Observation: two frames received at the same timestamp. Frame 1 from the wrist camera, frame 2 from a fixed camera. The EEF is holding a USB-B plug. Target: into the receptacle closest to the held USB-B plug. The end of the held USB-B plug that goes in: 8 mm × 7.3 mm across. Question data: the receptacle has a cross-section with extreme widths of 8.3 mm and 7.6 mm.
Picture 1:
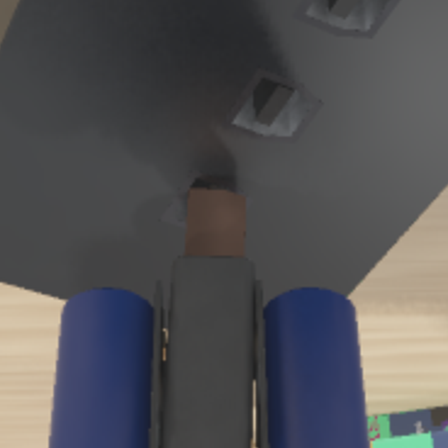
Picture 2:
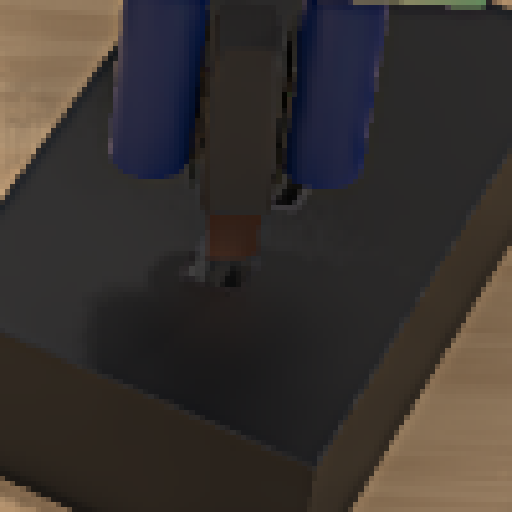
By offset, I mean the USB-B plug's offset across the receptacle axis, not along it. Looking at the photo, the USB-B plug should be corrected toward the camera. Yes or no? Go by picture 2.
Yes

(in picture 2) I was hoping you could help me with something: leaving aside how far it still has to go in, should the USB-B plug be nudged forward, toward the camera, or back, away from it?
forward

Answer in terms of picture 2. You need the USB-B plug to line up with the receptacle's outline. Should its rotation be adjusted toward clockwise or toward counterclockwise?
It should be adjusted toward clockwise.

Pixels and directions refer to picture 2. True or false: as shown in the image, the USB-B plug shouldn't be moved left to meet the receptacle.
False

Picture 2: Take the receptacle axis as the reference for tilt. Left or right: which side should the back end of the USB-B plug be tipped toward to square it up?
Right

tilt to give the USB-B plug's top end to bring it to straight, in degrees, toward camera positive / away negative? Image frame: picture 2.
-4°

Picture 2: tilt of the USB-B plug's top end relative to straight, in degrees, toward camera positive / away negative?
+4°
